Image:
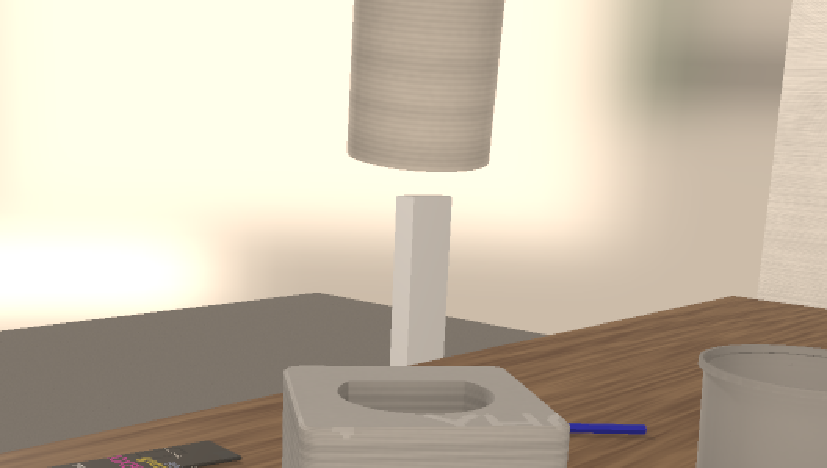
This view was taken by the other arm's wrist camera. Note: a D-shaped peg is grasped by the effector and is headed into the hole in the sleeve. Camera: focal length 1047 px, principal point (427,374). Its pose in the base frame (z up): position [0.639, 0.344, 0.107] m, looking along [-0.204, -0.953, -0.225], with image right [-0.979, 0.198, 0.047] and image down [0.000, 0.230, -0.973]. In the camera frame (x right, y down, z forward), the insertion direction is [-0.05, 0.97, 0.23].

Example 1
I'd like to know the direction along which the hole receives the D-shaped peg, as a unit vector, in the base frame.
[0.00, 0.00, -1.00]

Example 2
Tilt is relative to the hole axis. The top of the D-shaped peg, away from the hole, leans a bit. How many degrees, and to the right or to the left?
2° to the right

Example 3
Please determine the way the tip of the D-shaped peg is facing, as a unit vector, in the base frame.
[-0.01, -0.17, -0.98]

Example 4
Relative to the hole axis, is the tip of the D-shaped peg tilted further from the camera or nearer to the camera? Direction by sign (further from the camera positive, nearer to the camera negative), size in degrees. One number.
10

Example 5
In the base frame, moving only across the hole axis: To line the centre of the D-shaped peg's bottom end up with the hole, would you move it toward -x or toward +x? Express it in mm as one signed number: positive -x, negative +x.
0.5

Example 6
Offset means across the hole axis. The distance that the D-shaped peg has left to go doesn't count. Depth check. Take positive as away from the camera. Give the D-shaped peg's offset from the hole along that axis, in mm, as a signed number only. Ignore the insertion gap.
+2.6

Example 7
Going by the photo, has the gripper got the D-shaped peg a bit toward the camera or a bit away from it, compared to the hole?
A bit away from the camera, 2.6 mm.

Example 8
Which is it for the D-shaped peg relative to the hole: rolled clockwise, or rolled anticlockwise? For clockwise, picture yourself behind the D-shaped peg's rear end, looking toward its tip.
Anticlockwise
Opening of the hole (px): (416,392)
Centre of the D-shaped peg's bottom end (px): (417,156)
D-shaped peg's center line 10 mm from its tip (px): (424,62)
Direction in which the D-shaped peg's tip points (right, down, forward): [-0.08, 0.92, 0.39]

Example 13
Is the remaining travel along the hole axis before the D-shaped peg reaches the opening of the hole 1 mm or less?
No
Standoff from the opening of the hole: 26.4 mm
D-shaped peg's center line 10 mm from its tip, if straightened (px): (422,62)
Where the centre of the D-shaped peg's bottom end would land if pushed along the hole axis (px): (407,387)
